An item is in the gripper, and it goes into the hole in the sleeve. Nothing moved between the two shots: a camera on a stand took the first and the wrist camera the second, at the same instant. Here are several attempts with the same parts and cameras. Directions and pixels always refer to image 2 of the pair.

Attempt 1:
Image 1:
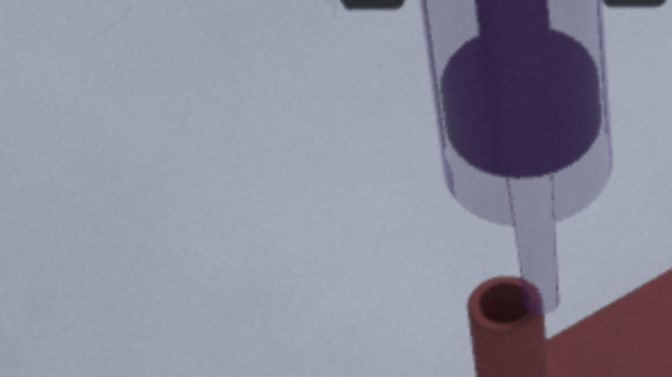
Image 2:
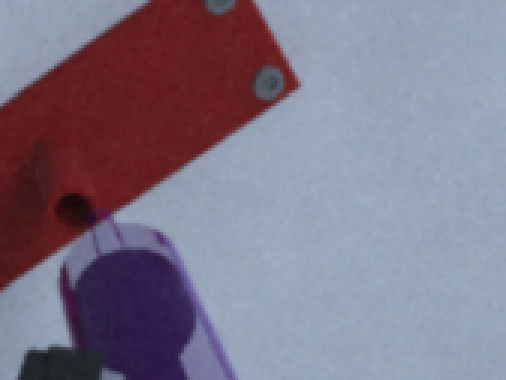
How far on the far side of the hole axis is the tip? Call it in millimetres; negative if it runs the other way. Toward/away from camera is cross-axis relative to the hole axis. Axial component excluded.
2.4
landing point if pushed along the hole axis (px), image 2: [99, 215]

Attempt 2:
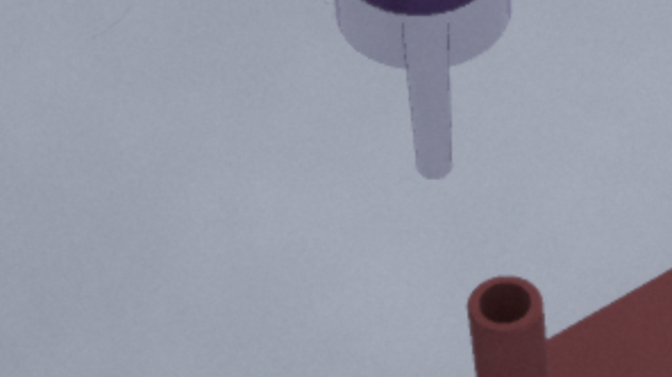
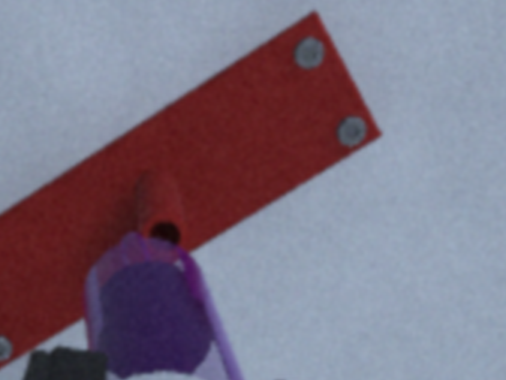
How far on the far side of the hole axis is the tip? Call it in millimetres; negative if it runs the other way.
-6.7
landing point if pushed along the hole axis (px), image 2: [129, 207]

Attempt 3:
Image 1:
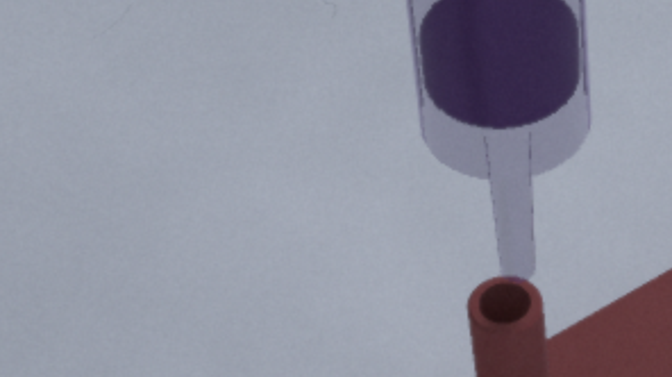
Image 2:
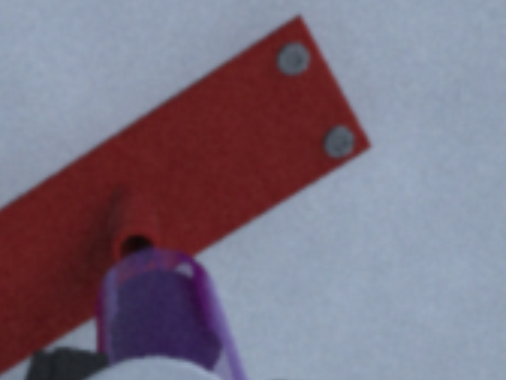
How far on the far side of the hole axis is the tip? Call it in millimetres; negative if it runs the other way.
-0.4
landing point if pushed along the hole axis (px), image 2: [147, 248]

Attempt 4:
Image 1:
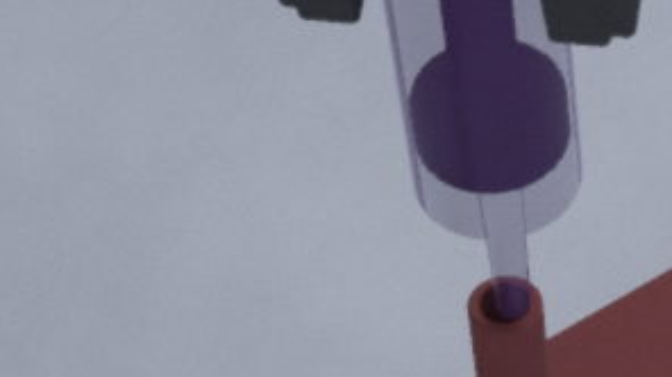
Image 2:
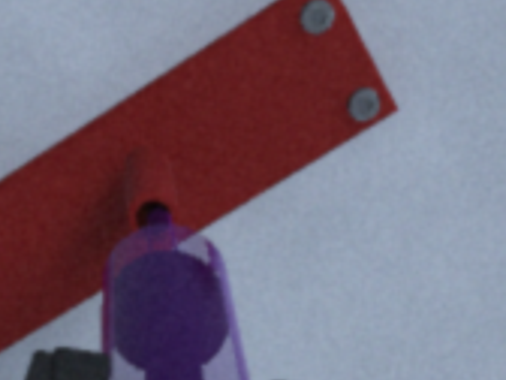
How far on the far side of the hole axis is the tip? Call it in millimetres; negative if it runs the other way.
0.6
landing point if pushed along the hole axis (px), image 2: [159, 220]

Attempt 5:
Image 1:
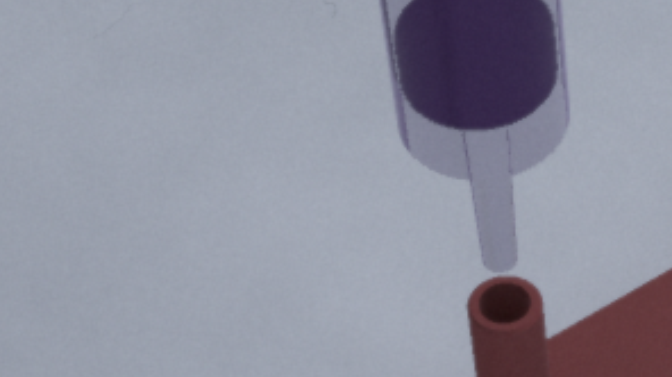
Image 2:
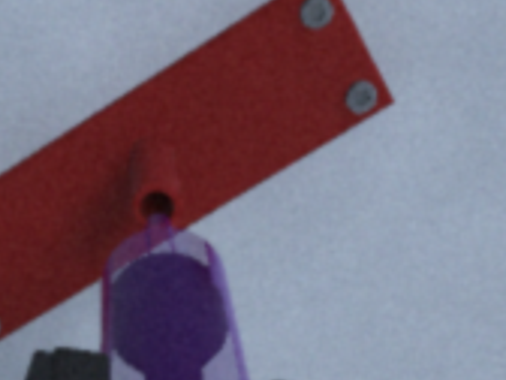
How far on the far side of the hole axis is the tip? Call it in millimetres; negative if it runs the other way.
0.0
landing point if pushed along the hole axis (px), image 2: [156, 207]

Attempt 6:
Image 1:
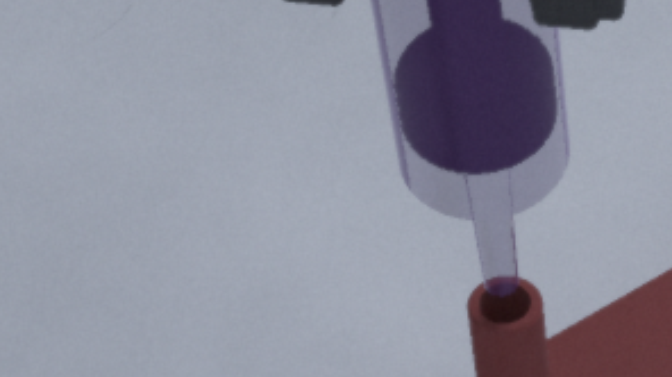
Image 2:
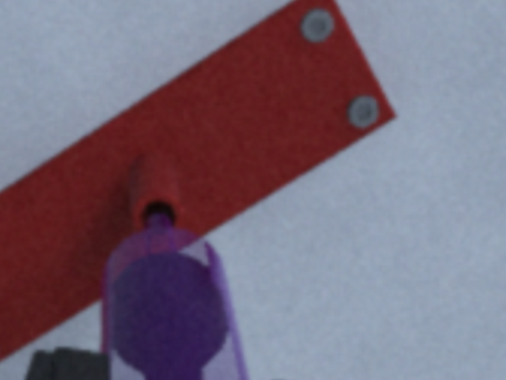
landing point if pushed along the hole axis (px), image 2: [157, 217]
